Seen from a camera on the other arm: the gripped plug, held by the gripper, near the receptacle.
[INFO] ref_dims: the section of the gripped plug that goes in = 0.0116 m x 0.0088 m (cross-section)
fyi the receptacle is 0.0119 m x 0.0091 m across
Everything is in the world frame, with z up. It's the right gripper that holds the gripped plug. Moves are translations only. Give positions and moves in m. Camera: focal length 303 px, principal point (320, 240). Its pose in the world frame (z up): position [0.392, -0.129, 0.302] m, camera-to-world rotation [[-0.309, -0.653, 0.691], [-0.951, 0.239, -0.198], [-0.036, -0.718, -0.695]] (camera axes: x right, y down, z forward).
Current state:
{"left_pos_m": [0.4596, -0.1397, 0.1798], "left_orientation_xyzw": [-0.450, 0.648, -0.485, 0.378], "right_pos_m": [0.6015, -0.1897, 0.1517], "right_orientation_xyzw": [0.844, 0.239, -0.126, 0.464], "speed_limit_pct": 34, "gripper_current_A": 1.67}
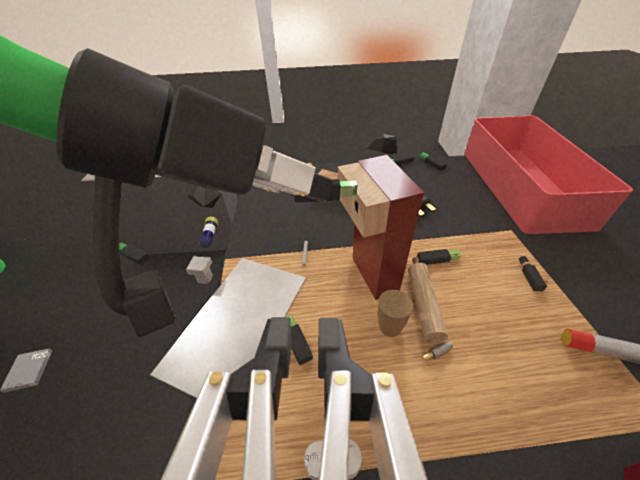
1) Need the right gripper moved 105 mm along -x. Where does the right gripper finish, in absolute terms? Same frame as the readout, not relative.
[0.4965, -0.1897, 0.1517]
